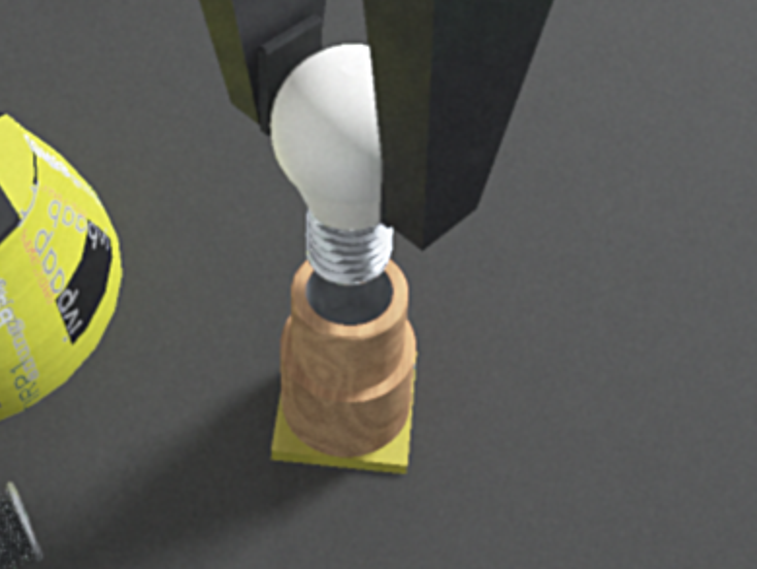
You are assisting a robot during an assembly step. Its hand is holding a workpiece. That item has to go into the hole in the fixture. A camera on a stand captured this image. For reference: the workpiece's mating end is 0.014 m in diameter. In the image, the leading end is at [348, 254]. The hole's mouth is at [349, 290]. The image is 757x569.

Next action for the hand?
It's lined up and straight, so slide it straight in.
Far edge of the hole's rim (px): [350, 255]
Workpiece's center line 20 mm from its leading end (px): [351, 170]
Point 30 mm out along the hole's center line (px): [353, 167]
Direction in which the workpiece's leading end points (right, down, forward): [-0.02, 0.76, 0.65]
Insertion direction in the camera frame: [-0.01, 0.76, 0.65]
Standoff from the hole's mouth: 9.1 mm
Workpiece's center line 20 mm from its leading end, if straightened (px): [350, 170]
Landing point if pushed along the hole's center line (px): [347, 289]
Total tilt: 0°
